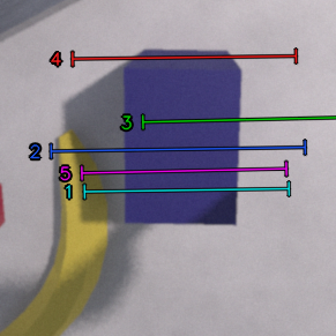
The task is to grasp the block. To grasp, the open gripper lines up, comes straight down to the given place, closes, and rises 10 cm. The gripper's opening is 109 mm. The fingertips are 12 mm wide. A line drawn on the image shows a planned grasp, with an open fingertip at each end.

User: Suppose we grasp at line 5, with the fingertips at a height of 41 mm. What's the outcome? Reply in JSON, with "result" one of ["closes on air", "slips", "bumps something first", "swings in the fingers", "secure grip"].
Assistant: {"result": "secure grip"}
